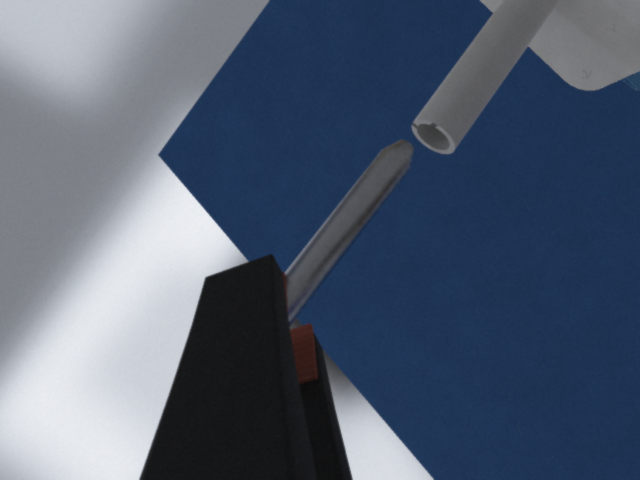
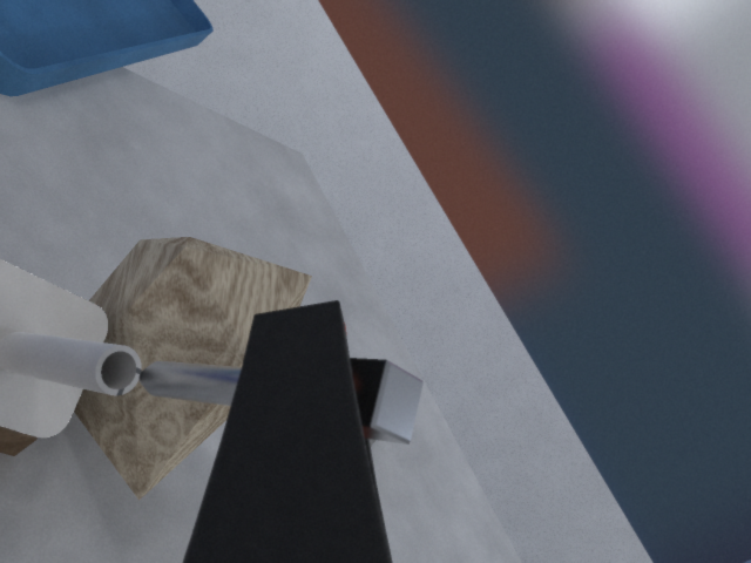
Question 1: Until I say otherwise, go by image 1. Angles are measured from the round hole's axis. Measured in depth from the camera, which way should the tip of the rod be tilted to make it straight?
Away from the camera
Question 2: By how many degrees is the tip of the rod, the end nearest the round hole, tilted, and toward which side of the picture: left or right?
1.6° to the right
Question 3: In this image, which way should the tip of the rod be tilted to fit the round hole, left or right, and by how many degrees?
Left, 1.6 degrees
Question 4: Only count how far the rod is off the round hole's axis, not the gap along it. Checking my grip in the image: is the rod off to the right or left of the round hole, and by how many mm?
Left, 3.3 mm
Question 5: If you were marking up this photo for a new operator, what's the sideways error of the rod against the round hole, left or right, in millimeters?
Left, 3.3 mm
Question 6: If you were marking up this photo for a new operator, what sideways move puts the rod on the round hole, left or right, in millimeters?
Right, 3.3 mm
